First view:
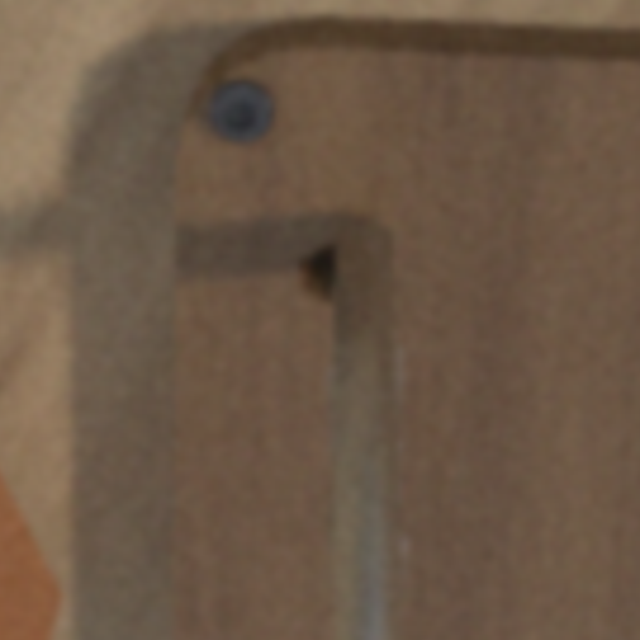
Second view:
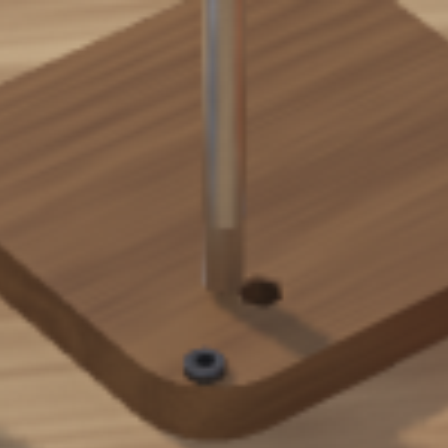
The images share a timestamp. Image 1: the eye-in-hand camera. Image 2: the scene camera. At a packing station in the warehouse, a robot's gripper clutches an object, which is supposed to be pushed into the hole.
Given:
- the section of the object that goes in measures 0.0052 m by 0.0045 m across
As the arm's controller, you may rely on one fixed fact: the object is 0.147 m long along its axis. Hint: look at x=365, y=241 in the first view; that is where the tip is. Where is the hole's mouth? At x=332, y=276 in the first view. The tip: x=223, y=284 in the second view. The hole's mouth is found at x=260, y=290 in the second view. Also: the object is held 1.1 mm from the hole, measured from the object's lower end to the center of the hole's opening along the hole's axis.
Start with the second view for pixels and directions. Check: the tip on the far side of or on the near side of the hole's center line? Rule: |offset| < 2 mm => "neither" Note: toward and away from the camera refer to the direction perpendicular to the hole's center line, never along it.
neither
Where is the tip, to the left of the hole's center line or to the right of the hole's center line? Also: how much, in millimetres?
5 mm left
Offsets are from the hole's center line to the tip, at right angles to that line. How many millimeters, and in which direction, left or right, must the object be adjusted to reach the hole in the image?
5 mm, right
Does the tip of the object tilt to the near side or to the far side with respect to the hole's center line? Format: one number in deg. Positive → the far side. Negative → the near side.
-2
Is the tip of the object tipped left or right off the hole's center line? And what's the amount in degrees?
2 deg right
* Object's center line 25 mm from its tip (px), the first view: x=365, y=372
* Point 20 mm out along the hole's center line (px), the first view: x=320, y=380
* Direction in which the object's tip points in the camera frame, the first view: [0.00, -0.46, 0.89]
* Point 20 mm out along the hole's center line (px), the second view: x=267, y=155
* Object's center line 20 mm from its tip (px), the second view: x=223, y=145
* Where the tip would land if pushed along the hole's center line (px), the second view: x=222, y=291
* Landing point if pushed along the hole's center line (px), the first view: x=365, y=236
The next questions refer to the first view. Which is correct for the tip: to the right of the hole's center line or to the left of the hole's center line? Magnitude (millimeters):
2 mm right
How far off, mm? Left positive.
-2 mm
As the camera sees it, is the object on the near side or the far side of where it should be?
the near side
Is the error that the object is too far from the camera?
No
